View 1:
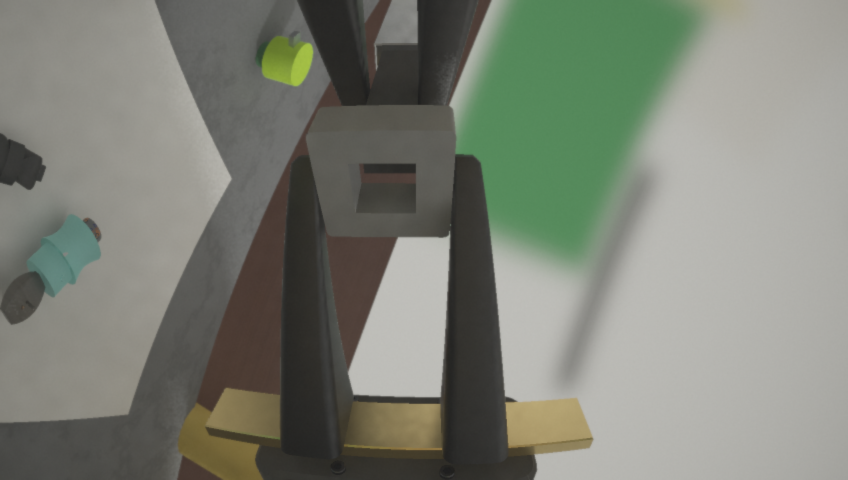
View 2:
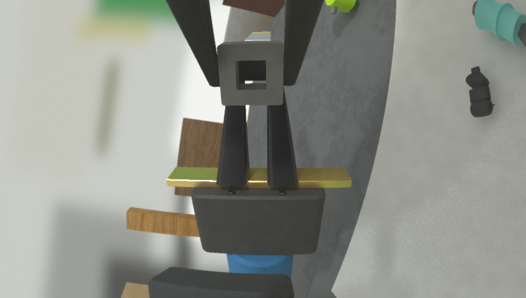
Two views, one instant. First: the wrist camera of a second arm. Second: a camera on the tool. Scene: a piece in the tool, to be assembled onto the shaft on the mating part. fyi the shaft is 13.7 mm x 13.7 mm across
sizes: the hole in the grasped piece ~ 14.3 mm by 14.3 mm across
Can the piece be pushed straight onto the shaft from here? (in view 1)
Yes. It's lined up and straight, so guide it straight on.
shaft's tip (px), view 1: (388, 151)
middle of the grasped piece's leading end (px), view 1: (387, 160)
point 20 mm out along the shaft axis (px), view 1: (381, 205)
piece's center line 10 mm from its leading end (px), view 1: (384, 186)
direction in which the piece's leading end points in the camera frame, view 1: [0.01, -0.73, 0.68]
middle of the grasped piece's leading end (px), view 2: (252, 70)
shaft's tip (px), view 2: (252, 68)
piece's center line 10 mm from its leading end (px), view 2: (251, 74)
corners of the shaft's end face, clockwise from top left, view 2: (239, 56), (265, 55), (266, 80), (240, 81)
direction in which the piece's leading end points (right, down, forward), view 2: [0.03, -0.52, 0.85]
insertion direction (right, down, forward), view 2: [0.03, -0.52, 0.85]
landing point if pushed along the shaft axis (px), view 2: (252, 68)
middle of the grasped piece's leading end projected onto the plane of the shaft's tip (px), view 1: (388, 151)
